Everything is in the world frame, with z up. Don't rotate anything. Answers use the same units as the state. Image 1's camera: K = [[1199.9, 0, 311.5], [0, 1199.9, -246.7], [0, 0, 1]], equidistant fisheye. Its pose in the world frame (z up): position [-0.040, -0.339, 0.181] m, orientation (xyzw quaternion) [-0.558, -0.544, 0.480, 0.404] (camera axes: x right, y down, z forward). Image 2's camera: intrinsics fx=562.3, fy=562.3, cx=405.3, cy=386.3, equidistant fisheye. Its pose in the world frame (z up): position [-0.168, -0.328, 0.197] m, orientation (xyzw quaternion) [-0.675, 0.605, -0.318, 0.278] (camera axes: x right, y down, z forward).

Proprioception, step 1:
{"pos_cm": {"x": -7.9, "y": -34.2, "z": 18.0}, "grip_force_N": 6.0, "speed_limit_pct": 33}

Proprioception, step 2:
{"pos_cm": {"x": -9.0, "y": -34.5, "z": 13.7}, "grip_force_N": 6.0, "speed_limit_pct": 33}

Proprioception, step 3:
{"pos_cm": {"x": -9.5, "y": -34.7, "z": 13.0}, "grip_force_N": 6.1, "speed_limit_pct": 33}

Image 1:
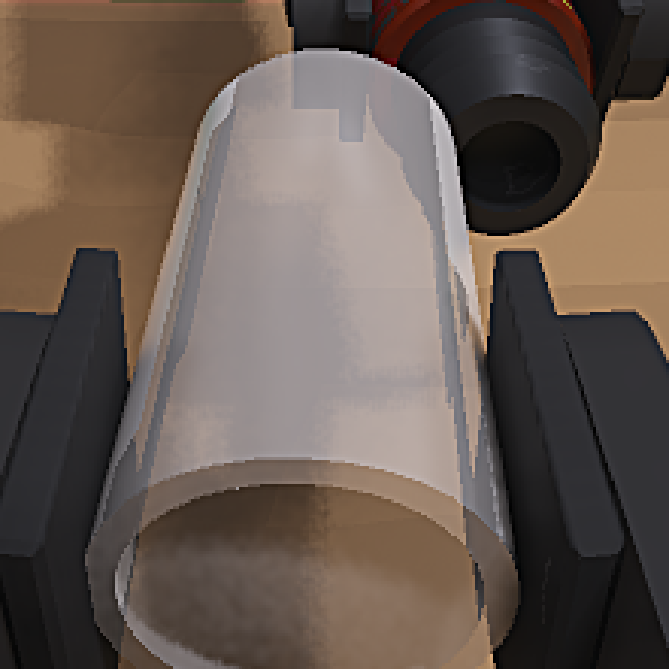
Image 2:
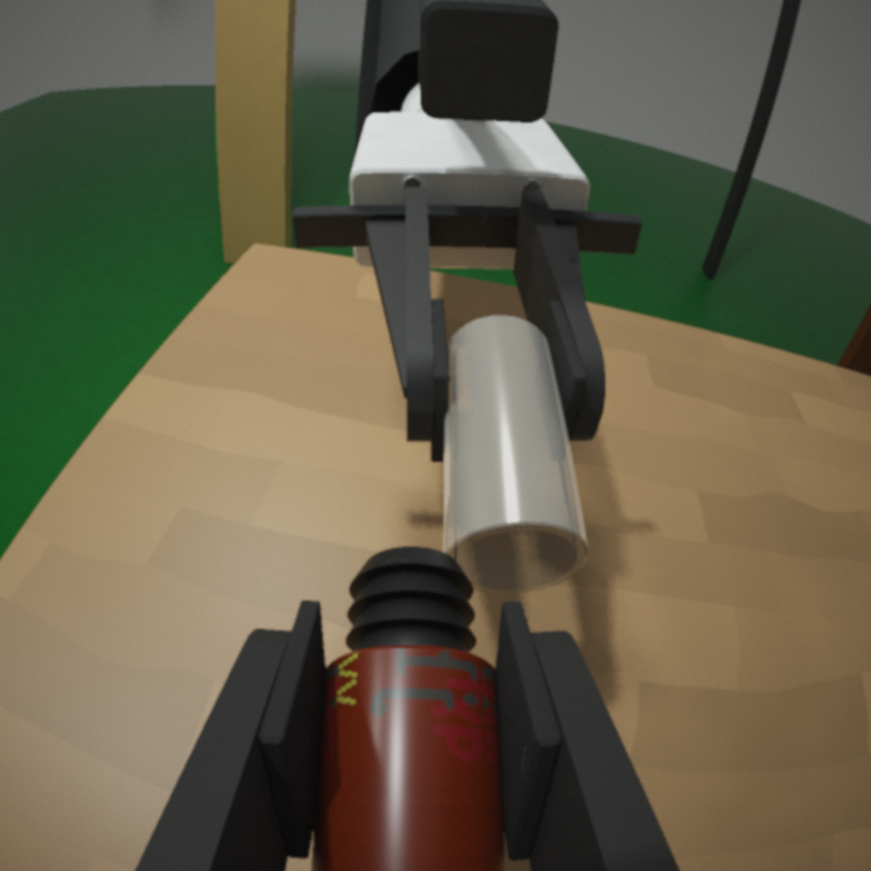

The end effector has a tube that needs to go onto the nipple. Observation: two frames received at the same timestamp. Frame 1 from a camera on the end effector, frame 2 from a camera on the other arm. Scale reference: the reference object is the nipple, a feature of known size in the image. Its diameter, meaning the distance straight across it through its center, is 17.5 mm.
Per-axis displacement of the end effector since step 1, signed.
{"x": -1.6, "y": -0.5, "z": -5.0}

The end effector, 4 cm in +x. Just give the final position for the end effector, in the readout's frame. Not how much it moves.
{"x": -5.5, "y": -34.7, "z": 13.0}
